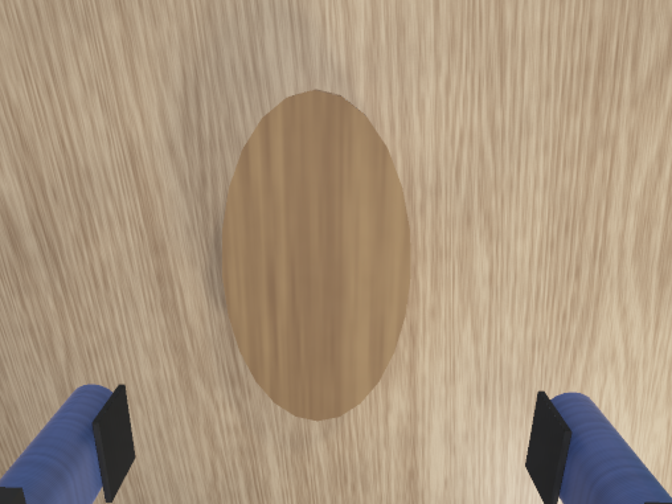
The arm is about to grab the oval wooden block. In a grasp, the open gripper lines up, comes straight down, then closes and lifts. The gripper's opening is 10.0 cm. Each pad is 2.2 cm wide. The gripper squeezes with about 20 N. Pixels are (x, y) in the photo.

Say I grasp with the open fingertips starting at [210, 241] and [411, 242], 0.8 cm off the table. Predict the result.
It's held firmly, and lifts cleanly.
